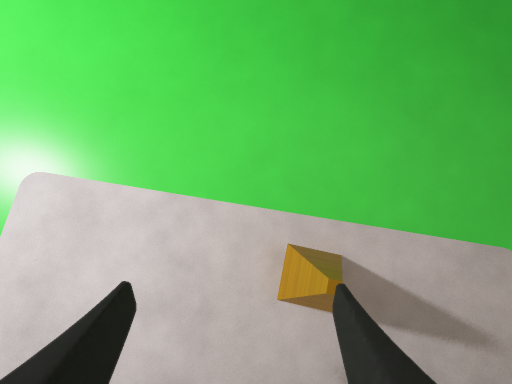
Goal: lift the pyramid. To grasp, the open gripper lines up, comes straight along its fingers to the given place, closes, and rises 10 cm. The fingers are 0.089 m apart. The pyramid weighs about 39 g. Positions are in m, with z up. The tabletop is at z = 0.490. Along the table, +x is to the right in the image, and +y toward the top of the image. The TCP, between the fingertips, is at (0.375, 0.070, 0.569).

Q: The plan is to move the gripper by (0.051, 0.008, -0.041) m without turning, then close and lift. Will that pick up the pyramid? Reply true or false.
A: true

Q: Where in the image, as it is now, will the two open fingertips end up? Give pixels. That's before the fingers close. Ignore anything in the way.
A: (250, 270) and (399, 272)

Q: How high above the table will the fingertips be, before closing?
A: 0.037 m

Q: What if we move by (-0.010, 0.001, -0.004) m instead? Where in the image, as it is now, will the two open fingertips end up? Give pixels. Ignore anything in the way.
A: (115, 291) and (310, 293)

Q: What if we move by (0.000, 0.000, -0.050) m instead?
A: (168, 283) and (312, 285)

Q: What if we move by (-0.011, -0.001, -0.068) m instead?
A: (160, 281) and (290, 283)
